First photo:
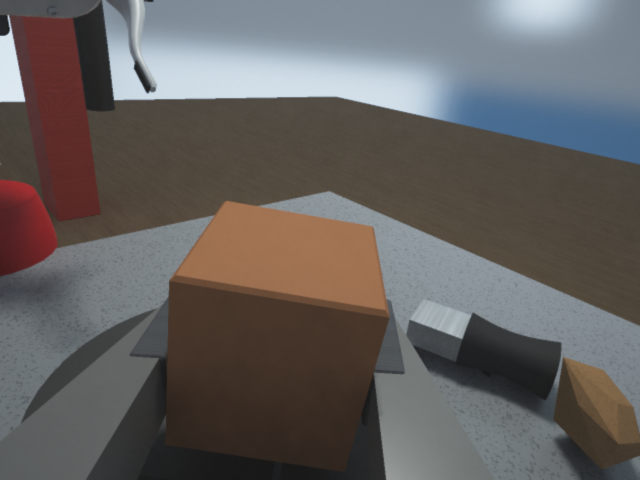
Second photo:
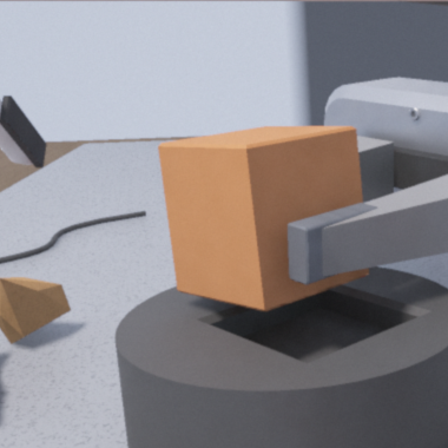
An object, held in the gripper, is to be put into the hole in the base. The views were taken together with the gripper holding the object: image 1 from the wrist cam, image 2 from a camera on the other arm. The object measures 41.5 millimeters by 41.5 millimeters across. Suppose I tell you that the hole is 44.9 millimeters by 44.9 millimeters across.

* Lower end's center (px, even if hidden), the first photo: [268, 393]
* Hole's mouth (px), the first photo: [203, 401]
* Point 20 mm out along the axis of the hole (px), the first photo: [202, 343]
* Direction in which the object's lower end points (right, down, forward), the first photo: [-0.17, 0.89, 0.43]
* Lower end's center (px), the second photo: [273, 284]
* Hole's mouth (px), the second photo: [314, 315]
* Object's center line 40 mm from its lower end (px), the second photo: [259, 154]
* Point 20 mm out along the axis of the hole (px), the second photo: [310, 249]
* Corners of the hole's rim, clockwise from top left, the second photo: [205, 319], [318, 280], [422, 311], [307, 359]
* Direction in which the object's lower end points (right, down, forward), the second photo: [0.09, 0.97, 0.21]
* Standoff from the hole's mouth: 5.6 mm
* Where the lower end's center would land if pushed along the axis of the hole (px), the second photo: [274, 301]
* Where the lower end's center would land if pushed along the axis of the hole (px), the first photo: [267, 408]

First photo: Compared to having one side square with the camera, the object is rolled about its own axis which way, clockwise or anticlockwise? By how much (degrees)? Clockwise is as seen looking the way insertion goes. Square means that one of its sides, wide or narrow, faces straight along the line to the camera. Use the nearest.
Clockwise, 2°

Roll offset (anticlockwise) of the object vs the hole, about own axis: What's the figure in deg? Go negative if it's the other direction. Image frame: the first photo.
1

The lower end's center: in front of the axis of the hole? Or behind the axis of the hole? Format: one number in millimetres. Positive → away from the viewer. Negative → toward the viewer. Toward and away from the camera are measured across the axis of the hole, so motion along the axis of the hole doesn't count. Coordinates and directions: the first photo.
-4.1

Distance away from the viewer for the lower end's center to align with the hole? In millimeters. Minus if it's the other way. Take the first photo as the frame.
4.1

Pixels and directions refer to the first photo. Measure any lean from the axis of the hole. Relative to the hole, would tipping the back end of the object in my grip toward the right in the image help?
No
